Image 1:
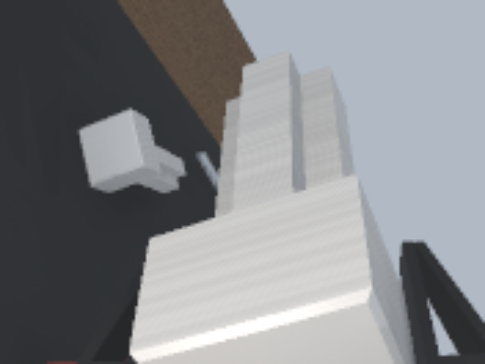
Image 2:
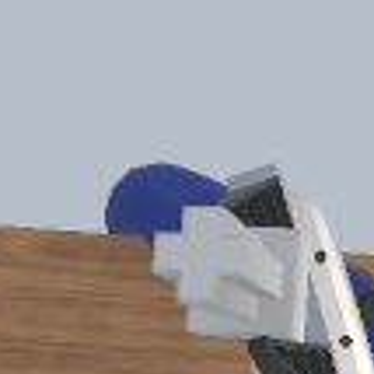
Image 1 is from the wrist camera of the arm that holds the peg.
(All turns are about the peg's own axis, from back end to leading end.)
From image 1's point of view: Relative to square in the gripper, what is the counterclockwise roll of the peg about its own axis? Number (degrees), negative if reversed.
20.0
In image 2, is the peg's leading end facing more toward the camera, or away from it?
Toward
